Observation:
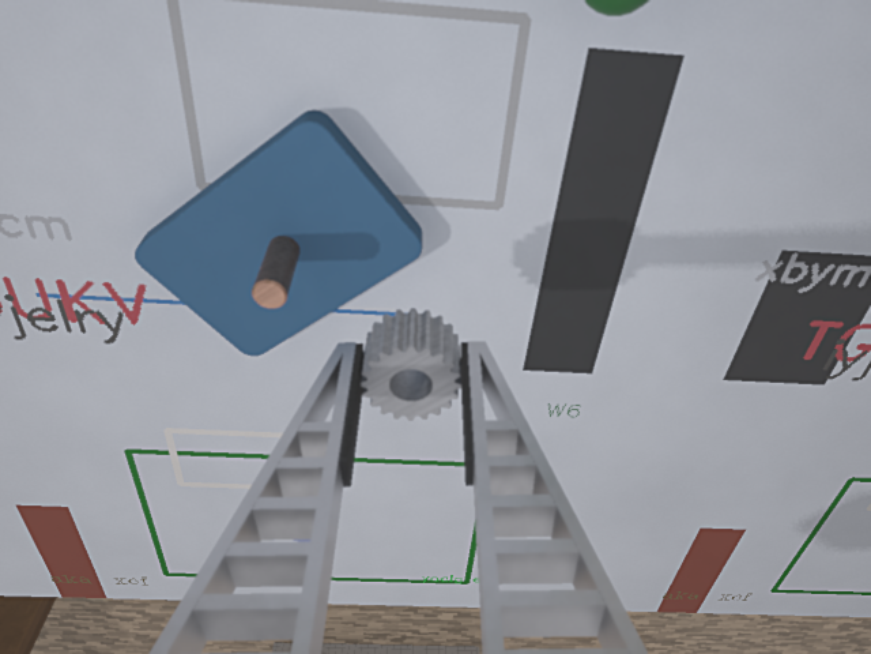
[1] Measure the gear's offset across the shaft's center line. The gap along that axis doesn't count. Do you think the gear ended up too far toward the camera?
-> No
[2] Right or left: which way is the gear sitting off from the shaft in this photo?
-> right
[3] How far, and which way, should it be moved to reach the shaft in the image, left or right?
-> 37.6 mm left
